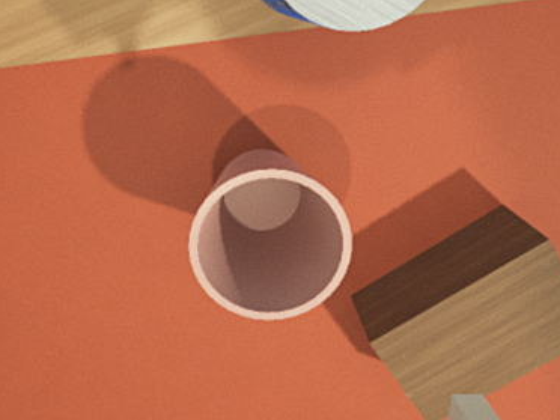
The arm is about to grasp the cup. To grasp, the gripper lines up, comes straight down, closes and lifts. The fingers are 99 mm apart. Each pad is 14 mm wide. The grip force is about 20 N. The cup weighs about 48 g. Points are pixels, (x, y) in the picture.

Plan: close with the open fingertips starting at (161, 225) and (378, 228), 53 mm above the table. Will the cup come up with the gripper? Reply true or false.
true
